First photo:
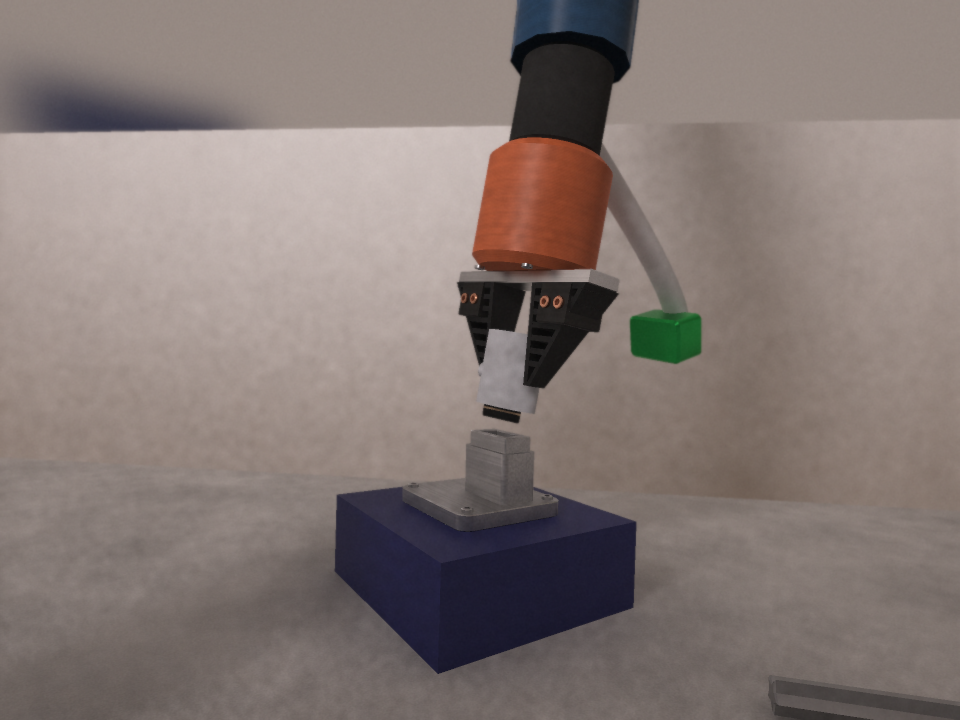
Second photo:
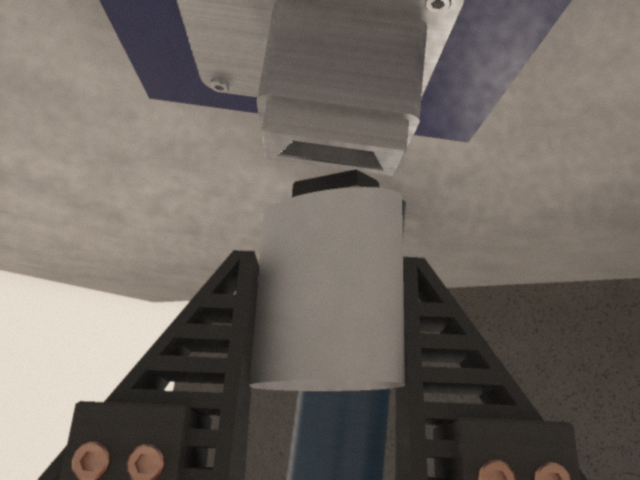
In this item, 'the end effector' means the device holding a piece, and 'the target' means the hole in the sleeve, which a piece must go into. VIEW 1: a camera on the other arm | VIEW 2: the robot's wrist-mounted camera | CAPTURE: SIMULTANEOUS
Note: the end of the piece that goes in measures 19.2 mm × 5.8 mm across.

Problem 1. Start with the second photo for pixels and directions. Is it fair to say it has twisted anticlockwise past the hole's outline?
Yes

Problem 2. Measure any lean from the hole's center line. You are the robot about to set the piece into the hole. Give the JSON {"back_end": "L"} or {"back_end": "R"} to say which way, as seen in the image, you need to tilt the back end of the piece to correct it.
{"back_end": "L"}

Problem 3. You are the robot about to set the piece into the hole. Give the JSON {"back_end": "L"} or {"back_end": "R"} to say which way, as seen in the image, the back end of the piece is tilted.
{"back_end": "R"}

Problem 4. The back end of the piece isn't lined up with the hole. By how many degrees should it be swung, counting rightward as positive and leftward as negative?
-5°

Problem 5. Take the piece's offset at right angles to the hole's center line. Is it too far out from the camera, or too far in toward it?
Too far in toward the camera, 1.2 mm.

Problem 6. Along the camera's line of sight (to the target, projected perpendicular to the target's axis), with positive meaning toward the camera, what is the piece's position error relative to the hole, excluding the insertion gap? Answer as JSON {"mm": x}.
{"mm": 1.2}

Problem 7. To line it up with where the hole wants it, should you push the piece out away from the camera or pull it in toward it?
Push out

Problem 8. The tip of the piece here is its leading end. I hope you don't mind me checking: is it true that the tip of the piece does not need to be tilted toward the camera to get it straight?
No

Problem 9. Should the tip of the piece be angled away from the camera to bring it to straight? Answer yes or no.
no
